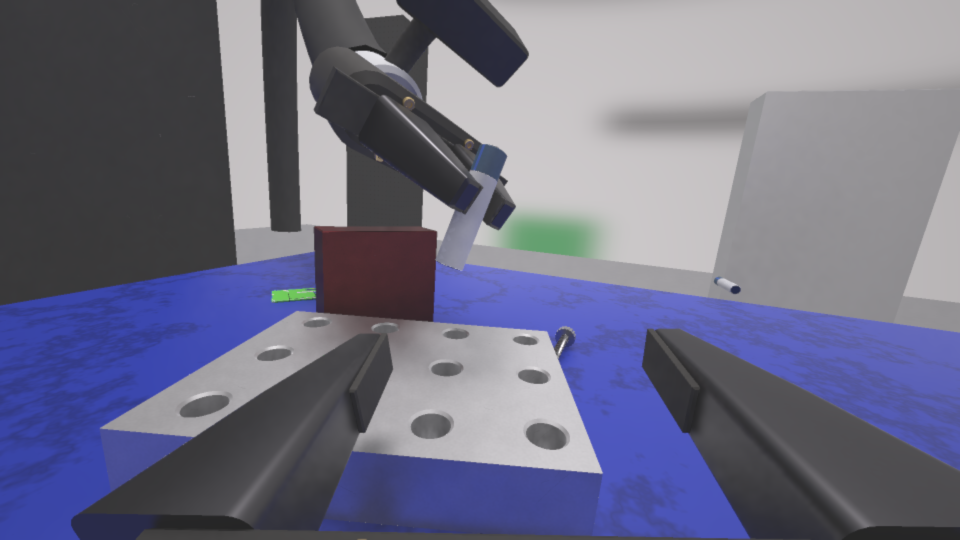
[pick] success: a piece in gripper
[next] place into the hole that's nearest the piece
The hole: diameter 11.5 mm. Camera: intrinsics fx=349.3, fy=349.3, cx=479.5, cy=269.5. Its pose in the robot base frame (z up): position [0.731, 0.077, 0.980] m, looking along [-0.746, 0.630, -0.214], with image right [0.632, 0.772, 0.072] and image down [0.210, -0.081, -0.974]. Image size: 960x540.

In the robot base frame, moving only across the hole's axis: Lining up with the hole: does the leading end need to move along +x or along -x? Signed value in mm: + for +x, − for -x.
+2.1
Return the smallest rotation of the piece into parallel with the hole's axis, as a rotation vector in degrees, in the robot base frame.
[19, -5, 0]
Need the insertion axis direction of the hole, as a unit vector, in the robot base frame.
[0.00, 0.00, -1.00]
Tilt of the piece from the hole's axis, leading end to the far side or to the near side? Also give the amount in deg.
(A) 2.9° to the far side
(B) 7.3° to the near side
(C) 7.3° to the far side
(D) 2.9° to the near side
B
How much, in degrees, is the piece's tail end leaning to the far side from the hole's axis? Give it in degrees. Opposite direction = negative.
+7.3
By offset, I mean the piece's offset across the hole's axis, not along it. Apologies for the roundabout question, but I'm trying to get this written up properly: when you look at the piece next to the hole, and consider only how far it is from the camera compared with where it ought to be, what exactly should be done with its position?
Move it closer to the camera
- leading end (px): (448, 265)
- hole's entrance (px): (446, 367)
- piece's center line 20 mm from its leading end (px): (469, 213)
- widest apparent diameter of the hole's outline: 30 px
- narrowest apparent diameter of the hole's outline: 15 px
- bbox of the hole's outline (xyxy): [431, 360, 461, 375]
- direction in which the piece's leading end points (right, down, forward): [-0.37, 0.93, 0.06]
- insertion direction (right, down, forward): [-0.07, 0.97, 0.21]
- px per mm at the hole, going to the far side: 1.3
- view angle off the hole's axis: 61.8°
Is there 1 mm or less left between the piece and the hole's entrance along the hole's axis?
no
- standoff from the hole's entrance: 39.1 mm
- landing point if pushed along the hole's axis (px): (443, 365)
